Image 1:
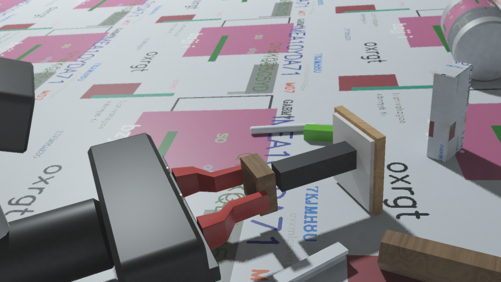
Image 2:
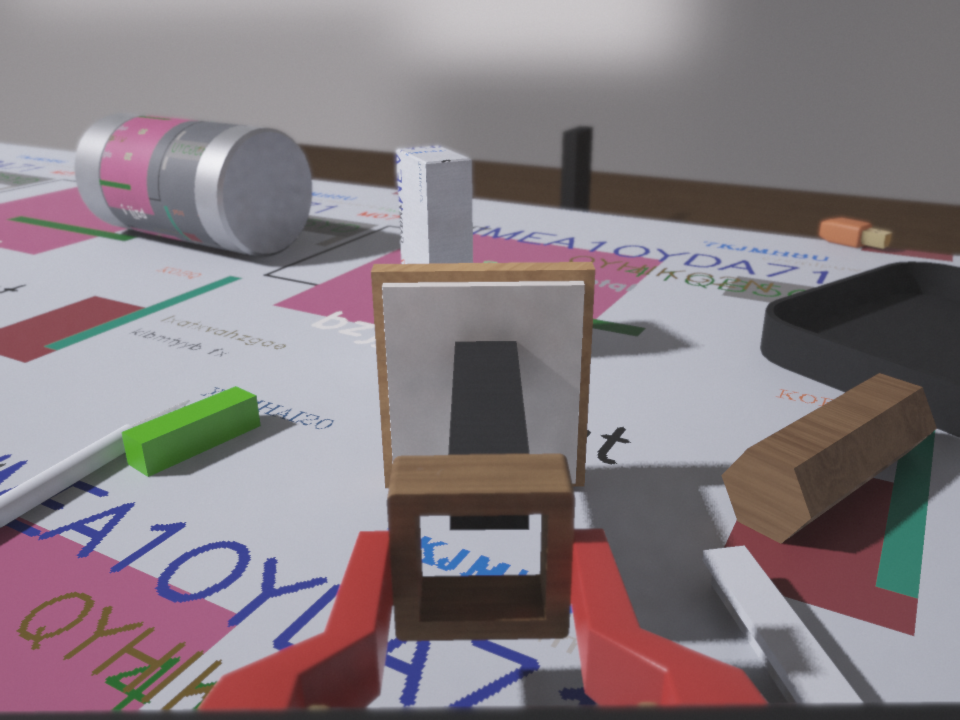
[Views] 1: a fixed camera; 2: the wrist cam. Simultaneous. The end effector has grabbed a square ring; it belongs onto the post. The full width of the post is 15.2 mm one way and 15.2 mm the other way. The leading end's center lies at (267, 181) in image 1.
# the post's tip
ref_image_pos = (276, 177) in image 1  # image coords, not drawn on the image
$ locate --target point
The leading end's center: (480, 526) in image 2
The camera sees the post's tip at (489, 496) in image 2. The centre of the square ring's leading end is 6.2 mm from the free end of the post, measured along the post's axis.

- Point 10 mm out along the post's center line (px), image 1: (262, 181)
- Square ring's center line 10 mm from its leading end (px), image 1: (253, 185)
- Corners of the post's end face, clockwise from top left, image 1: (271, 162), (280, 173), (281, 192), (272, 181)
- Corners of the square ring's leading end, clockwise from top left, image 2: (392, 454), (567, 452), (561, 592), (400, 594)
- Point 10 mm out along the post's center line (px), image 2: (490, 528)
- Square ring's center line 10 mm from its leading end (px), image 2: (481, 561)
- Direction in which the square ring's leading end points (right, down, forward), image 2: [-0.01, -0.41, 0.91]
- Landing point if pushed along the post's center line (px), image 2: (480, 507)
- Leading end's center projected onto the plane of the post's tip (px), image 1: (275, 178)
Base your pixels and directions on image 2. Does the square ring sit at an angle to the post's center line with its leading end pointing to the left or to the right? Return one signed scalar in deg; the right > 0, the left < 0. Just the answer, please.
0
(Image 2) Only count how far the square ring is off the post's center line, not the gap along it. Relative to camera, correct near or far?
Near
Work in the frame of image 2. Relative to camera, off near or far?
Far
